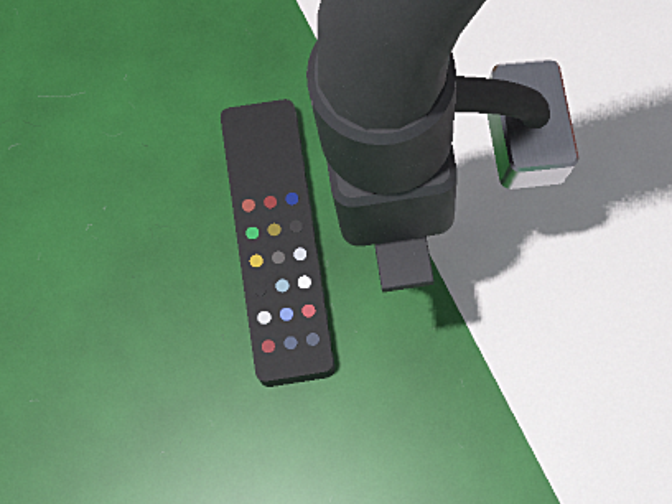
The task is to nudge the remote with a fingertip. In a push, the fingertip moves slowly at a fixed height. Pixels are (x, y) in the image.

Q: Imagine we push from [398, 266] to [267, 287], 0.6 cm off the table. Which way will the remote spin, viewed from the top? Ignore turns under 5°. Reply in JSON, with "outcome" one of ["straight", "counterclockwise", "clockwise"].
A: {"outcome": "clockwise"}
